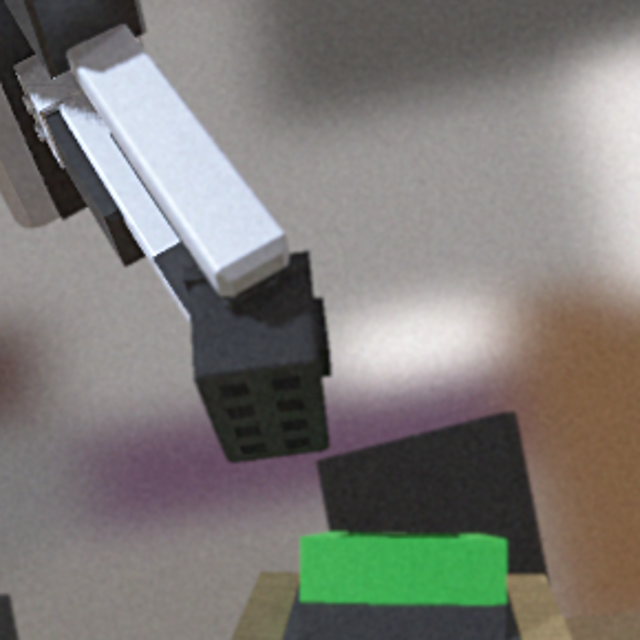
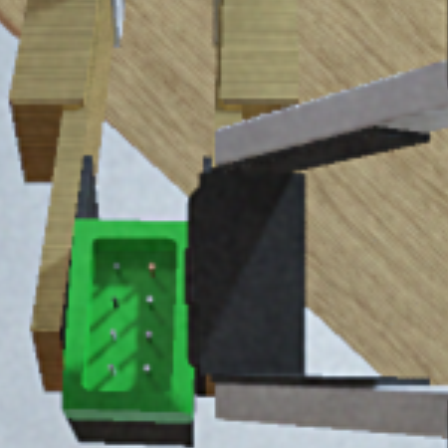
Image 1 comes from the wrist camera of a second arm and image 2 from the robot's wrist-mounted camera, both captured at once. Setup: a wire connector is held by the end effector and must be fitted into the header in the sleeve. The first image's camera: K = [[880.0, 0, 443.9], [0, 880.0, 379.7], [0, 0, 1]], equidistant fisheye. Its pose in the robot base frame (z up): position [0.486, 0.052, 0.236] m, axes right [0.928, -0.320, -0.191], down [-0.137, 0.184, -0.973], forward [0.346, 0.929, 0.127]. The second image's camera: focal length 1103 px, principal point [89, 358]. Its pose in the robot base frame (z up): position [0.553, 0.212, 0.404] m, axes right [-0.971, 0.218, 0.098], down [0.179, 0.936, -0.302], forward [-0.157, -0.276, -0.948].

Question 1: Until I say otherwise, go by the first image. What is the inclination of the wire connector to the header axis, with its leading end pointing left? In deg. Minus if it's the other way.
-9
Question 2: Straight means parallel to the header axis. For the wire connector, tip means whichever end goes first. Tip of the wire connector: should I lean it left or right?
Left.
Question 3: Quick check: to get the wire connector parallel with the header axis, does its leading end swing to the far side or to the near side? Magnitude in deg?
18° to the far side
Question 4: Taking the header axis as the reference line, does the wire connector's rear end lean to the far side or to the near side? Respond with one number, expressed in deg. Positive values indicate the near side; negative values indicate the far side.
-18
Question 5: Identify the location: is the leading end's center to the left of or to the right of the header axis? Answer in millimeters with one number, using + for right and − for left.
-16.9
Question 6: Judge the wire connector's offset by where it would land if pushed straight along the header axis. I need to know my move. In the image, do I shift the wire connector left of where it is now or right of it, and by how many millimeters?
Right of it, 16.9 mm
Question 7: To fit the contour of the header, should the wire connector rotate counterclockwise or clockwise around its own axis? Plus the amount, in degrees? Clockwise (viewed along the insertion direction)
3° clockwise
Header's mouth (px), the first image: [403, 535]
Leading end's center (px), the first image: [268, 418]
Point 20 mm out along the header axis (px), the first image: [406, 373]
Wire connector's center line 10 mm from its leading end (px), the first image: [261, 348]
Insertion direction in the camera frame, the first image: [-0.01, 0.99, -0.16]
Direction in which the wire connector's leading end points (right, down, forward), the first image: [0.18, 0.89, -0.42]
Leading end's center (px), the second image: [234, 280]
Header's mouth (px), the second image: [130, 313]
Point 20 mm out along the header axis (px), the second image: [121, 268]
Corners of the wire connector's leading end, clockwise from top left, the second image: [187, 192], [280, 193], [280, 368], [187, 368]
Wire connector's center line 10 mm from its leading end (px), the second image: [247, 275]
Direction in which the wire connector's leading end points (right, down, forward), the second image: [-0.06, 0.00, 1.00]
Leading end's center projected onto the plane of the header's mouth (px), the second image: [232, 311]
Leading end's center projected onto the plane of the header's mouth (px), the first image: [265, 532]
